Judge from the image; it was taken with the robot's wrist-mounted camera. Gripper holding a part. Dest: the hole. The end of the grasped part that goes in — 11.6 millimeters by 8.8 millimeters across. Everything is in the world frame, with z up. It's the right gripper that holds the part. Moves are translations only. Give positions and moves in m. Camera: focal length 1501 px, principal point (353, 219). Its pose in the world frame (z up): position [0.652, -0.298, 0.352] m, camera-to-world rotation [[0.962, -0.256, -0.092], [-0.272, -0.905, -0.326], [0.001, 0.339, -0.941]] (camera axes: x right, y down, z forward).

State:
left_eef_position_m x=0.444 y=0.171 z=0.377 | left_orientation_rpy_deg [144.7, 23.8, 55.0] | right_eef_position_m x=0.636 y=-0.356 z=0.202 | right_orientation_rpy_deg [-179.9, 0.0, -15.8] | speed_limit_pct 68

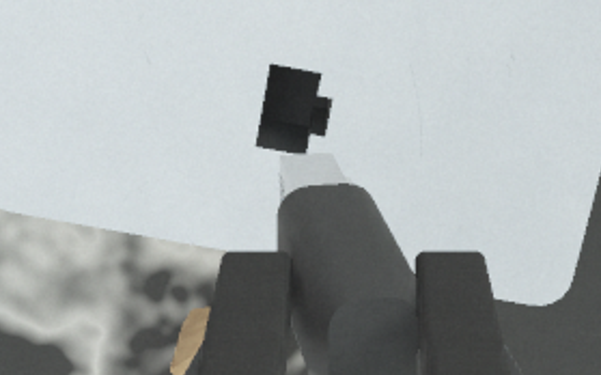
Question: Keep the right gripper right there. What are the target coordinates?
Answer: x=0.636 y=-0.356 z=0.202
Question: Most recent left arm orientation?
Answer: [144.7, 23.8, 55.0]
